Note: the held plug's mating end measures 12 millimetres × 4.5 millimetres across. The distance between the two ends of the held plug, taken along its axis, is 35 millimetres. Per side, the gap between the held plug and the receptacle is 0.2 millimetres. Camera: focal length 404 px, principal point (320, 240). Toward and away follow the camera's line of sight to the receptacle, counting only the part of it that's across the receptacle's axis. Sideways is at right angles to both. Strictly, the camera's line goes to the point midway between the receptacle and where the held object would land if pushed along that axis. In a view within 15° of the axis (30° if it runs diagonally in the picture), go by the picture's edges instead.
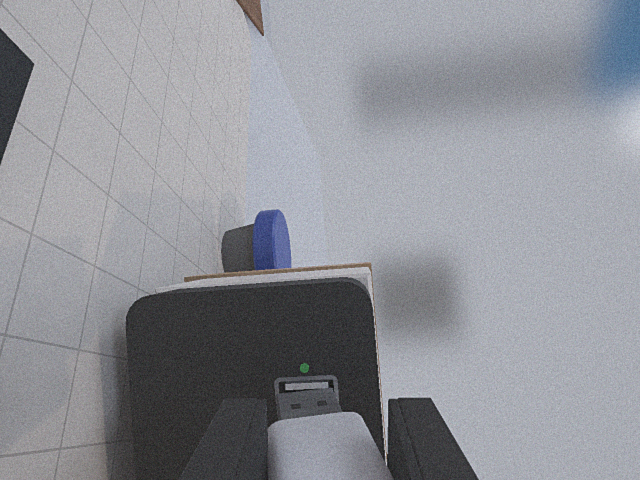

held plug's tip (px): (304, 399)
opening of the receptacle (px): (306, 391)
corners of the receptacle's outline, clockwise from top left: (278, 381), (333, 379), (335, 401), (279, 403)
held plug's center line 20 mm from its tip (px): (324, 464)
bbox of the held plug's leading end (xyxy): [276, 386, 332, 413]
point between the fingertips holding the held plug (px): (327, 455)
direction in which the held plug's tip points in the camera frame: [-0.20, -0.15, 0.97]
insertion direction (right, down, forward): [0.10, 0.02, 0.99]
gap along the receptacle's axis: 0.003 m
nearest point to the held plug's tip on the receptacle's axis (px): (304, 396)
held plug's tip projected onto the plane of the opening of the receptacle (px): (306, 394)

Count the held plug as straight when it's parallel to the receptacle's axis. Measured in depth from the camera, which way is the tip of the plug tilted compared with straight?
Toward the camera

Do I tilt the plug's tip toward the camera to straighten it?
No.

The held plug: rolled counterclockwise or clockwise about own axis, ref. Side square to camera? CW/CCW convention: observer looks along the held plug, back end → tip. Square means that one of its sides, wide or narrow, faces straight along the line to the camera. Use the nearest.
clockwise

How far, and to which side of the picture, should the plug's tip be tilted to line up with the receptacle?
20° to the right

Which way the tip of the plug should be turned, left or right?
It should be turned to the right.

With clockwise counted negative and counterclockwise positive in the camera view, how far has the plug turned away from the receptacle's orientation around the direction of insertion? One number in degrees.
-3°

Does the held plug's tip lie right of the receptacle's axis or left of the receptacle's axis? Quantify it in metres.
0.000 m

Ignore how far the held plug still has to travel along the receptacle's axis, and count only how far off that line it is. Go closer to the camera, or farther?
Closer.
